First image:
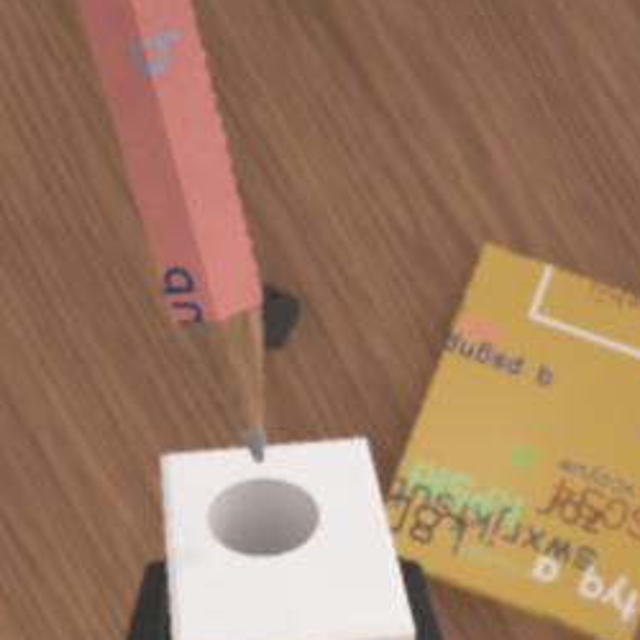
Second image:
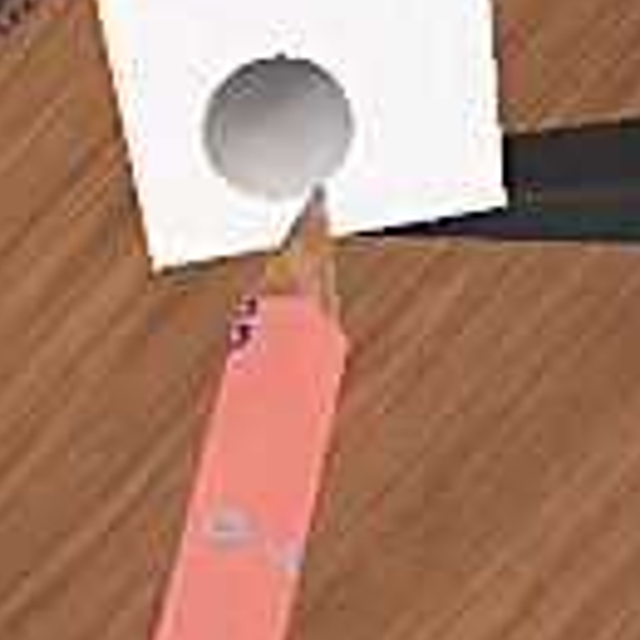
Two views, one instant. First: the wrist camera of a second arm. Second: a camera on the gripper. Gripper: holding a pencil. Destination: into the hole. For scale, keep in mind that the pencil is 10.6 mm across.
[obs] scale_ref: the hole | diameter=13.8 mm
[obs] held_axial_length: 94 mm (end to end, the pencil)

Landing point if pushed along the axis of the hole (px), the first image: (262, 534)
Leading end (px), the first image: (259, 461)
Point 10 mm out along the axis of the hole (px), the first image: (261, 453)
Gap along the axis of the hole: 0.0116 m
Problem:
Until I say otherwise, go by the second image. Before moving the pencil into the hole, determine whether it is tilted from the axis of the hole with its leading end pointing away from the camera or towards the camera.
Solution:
Towards
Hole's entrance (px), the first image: (263, 516)
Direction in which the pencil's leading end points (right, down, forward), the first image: [0.21, 0.80, 0.56]
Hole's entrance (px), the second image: (277, 130)
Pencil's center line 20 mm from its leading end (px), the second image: (281, 355)
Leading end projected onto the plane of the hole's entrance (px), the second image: (312, 127)
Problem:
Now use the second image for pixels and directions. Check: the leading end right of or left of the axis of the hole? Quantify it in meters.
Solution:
0.0032 m right
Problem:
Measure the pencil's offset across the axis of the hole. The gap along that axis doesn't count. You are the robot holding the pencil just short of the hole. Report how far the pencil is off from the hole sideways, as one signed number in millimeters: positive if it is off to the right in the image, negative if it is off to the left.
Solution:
+3.2 mm
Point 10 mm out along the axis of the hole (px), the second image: (283, 183)
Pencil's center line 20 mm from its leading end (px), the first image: (213, 288)
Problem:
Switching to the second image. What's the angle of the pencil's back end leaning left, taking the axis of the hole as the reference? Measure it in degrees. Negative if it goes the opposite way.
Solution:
14
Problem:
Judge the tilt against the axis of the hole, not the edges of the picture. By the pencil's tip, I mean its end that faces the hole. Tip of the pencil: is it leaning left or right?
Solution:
Right.
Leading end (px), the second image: (320, 190)
